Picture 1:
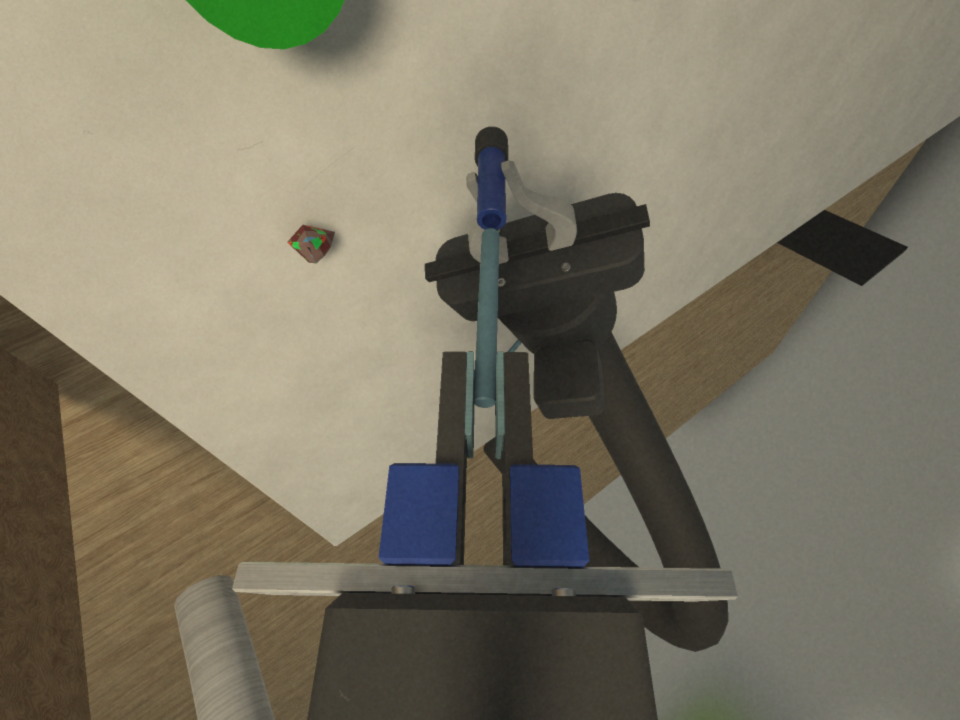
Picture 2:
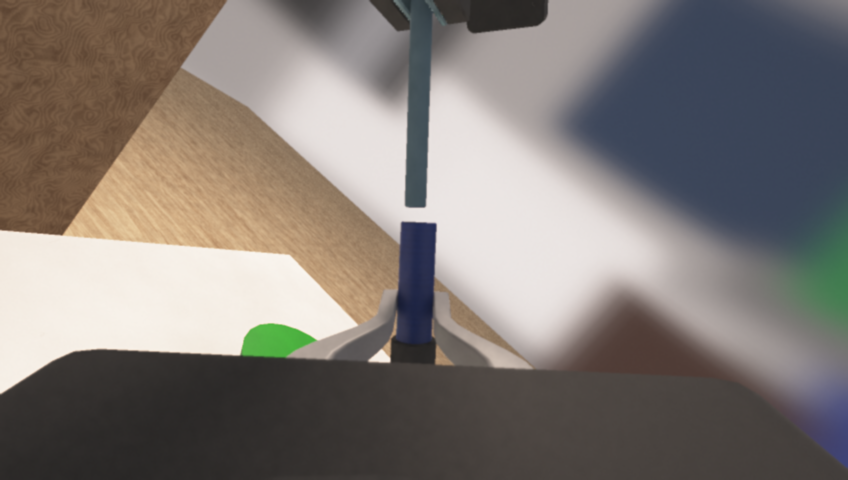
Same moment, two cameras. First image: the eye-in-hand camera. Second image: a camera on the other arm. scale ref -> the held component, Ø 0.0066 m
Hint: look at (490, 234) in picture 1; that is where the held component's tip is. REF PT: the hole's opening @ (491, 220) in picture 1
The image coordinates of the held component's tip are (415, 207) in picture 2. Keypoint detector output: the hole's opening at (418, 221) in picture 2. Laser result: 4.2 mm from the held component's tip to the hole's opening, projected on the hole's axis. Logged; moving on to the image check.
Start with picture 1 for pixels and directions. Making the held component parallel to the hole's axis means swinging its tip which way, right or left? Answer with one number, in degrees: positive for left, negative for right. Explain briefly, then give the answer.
Tip at (490, 234)
50 mm back along its center line: (486, 346)
If it were straight, that would be at (490, 349)
The difference has a component of 3.9 px left
At about 3.18 px/mm, that's 3.9 / 3.18 = 1.2 mm
Its tail end leans asin(1.2 / 50) = 1° that way, so its tip points right
Answer: 1

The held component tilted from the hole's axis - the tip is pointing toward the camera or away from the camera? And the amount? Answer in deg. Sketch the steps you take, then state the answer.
If it were straight, the held component would be seen about 44° from end-on
It's seen about 43° from end-on
Its tail end leans 44 - 43 = 1° toward the camera, so its tip points away from the camera
Answer: Away, 1°

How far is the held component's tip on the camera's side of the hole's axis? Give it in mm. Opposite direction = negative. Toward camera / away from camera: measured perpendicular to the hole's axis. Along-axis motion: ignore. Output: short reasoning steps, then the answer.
Picture 1: tip at (490, 234), hole at (491, 220)
Picture 2: tip at (415, 207), hole at (418, 221)
Let g be the gap along the axis, d the offset away from picture 1's camera, and s the offset to the right in picture 1
s ≈ -0.3 mm
In picture 1 it looks 4.8 mm out along the axis: 0.68 g + 0.74 d = 4.8
In picture 2 it looks 4.2 mm out along the axis: 1.0 g - 0.01 d = 4.2
Solving: g = 4.2 mm, d = 2.6 mm
Answer: -2.6
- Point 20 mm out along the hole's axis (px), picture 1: (491, 261)
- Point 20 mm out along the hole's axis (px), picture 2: (421, 155)
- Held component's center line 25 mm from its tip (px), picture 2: (418, 122)
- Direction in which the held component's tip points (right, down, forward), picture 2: [-0.03, 1.00, 0.01]
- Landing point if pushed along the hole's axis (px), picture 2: (414, 221)
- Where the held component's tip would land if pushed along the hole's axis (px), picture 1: (490, 226)

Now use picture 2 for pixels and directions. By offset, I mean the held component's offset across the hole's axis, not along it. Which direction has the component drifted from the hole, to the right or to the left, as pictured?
It has drifted to the left.

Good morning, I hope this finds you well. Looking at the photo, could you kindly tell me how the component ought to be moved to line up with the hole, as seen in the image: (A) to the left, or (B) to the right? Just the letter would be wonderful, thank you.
B
